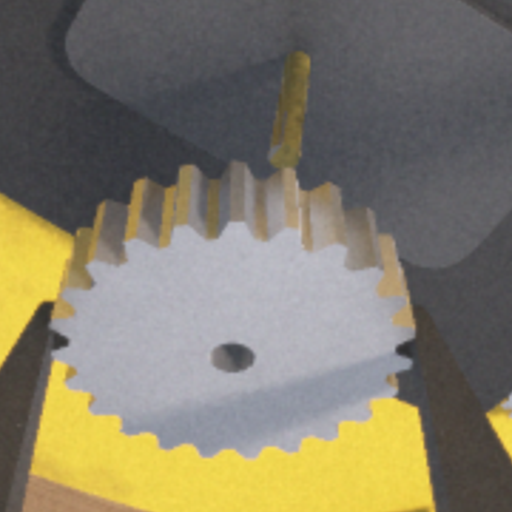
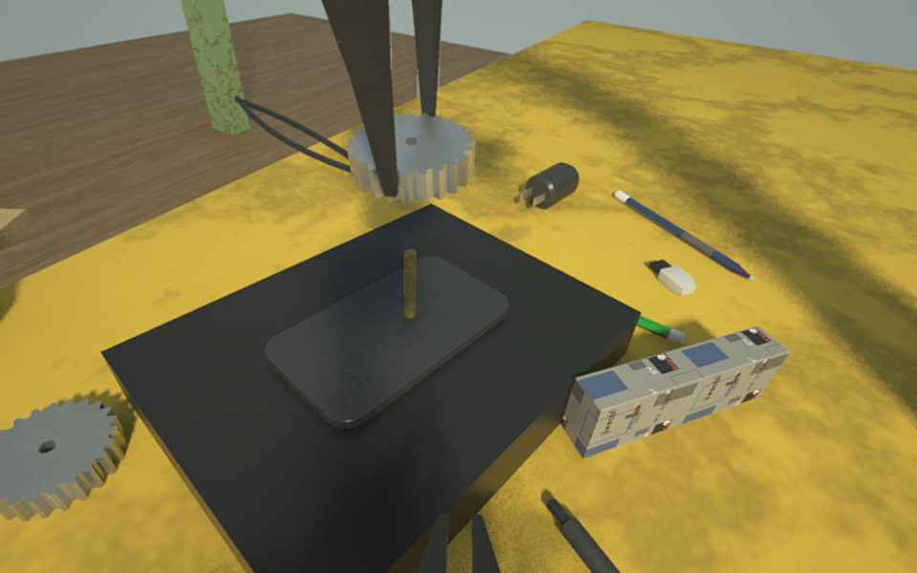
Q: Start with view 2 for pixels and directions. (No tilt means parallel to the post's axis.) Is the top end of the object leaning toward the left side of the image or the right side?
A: Left side

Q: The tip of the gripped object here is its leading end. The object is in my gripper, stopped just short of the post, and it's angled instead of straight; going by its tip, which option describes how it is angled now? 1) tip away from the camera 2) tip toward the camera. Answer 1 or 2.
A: 1

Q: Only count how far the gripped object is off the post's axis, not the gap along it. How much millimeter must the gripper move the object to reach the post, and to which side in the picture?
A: 1.4 mm to the left

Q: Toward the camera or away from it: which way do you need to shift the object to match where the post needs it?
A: Toward

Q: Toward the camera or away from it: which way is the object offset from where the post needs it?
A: Away
